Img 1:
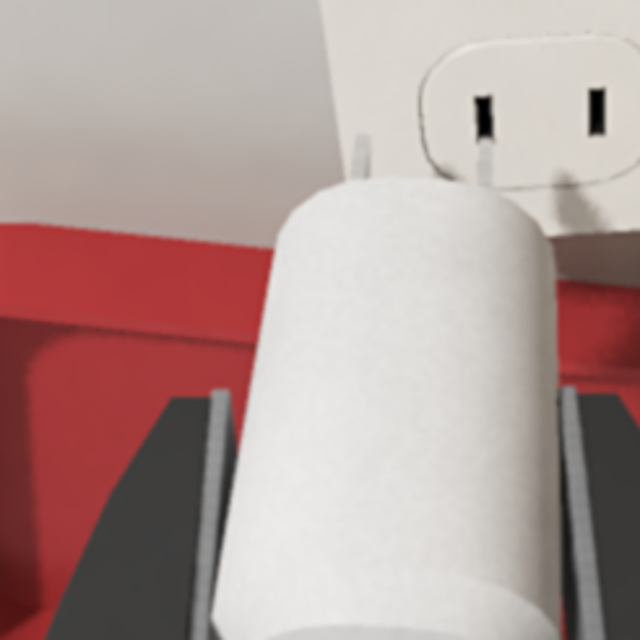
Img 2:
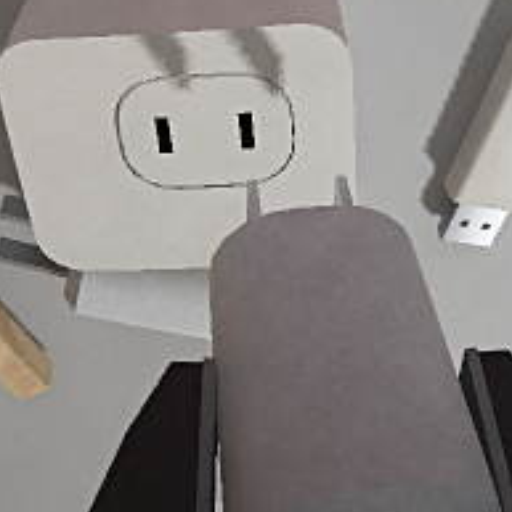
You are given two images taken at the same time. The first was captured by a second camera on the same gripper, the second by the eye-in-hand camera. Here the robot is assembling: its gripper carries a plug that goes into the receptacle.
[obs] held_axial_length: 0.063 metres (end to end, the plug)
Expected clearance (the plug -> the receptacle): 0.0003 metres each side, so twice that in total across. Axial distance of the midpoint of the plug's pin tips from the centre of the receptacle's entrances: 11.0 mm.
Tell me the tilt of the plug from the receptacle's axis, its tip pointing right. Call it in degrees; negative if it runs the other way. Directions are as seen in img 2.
-4
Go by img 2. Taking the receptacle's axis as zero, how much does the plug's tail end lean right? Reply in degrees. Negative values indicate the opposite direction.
4
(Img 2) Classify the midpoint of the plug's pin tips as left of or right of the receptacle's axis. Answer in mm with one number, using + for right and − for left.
13.3
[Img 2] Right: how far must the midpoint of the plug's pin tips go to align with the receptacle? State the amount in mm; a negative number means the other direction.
-13.3
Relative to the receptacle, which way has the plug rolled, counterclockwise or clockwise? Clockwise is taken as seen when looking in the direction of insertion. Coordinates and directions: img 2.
clockwise
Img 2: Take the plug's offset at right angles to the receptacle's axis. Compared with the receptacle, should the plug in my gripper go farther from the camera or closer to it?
It should go closer to the camera.
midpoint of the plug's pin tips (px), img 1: (424, 157)
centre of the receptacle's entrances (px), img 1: (541, 116)
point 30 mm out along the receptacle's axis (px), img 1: (566, 304)
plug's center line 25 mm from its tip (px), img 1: (411, 330)
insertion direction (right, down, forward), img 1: [-0.01, -0.68, 0.73]
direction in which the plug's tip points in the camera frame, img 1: [0.06, -0.68, 0.73]
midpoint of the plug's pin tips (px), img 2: (295, 193)
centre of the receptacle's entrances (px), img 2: (205, 133)
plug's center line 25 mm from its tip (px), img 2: (318, 314)
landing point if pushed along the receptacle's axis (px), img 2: (292, 149)
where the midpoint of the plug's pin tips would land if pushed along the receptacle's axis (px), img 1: (422, 94)
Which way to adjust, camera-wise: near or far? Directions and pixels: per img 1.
Far.
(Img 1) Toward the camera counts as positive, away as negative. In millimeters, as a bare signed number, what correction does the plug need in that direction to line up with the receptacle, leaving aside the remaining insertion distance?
-4.4
